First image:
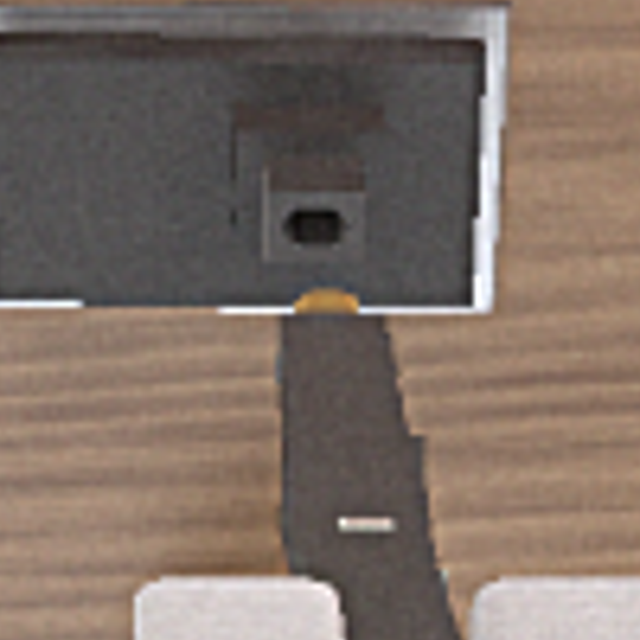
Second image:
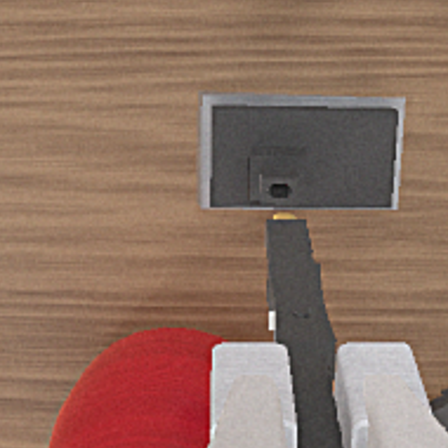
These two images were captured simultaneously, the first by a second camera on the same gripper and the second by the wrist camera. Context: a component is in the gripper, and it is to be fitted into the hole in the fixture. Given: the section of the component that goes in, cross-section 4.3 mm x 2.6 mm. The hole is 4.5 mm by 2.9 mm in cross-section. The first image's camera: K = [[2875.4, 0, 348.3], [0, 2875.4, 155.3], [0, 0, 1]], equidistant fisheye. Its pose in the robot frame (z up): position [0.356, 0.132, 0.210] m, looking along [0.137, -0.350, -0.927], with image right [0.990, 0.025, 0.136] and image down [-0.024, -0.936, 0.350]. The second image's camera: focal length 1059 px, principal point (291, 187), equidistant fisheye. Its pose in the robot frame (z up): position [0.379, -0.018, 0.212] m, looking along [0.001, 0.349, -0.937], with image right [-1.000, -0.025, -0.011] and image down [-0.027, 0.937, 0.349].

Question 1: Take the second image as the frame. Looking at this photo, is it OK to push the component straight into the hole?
Yes. It's lined up and straight, so guide it straight in.
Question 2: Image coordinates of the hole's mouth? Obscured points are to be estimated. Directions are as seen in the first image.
(315, 227)
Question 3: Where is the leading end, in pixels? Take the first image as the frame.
(326, 309)
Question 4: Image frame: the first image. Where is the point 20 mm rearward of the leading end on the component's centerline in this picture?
(345, 440)
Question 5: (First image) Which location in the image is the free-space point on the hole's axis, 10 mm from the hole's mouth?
(322, 281)
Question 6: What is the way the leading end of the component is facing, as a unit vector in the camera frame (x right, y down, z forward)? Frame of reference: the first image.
[-0.06, -0.35, 0.93]
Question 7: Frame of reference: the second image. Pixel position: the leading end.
(284, 219)
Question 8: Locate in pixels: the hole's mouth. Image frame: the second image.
(279, 191)
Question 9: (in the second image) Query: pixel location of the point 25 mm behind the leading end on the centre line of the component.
(292, 279)
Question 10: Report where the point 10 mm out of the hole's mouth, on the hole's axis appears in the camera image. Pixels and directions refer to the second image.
(282, 210)
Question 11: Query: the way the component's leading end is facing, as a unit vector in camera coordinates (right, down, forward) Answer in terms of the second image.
[-0.06, -0.35, 0.93]
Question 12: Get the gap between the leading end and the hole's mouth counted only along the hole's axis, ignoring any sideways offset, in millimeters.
14.7
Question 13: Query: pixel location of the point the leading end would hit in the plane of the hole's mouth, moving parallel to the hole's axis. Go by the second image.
(279, 191)
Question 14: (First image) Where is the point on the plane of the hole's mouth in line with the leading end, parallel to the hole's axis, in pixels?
(315, 227)
